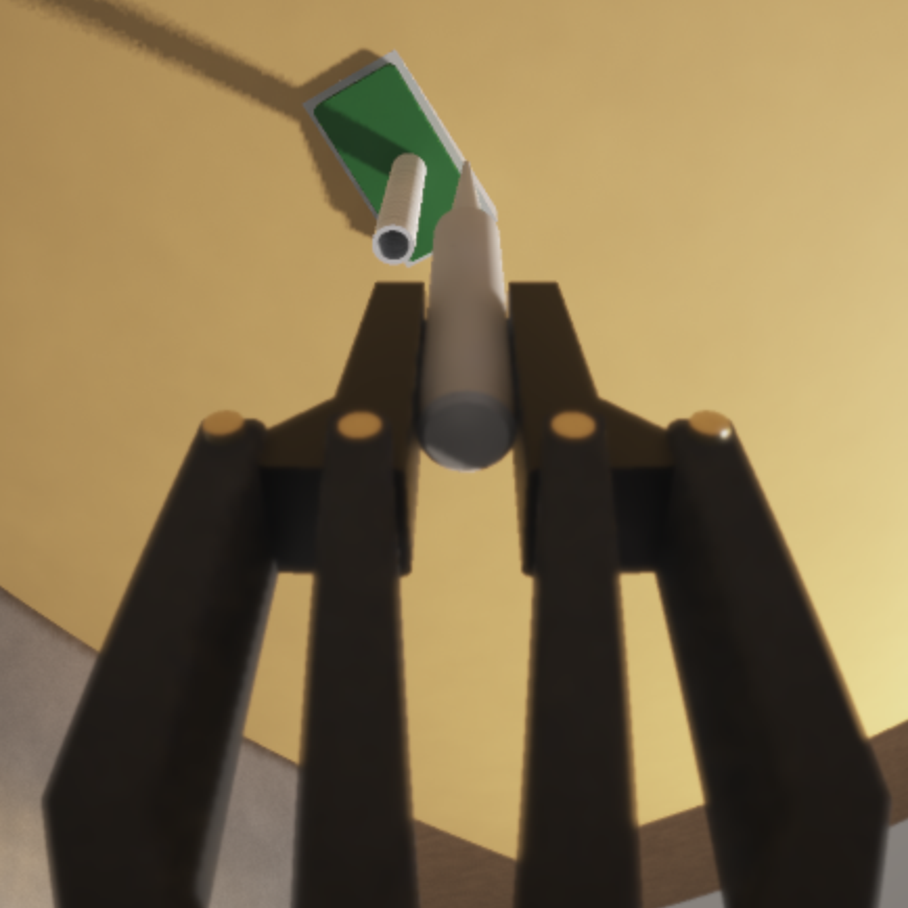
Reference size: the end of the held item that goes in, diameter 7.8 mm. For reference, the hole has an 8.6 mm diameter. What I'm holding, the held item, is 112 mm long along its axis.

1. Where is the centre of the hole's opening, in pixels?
(393, 245)
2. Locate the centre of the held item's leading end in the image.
(466, 163)
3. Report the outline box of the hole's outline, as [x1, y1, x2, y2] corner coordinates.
[377, 230, 409, 259]
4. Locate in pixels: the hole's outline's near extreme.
(394, 230)
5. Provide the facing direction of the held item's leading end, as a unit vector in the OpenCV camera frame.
[0.00, -0.45, 0.89]
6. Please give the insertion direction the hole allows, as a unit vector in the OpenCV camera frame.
[0.00, -0.45, 0.89]
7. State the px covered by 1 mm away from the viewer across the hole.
3.4
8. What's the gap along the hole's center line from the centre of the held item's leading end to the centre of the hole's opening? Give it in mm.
9 mm
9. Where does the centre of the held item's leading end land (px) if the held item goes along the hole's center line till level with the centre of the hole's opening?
(466, 152)
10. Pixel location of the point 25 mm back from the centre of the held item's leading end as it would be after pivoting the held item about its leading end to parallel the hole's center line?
(466, 197)
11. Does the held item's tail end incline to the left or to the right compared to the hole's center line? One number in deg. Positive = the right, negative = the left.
0
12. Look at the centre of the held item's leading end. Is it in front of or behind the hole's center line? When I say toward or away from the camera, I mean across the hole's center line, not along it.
in front
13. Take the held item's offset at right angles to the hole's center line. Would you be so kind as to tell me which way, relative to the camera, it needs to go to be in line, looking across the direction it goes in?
Away from the camera
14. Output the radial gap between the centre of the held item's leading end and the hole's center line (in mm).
32
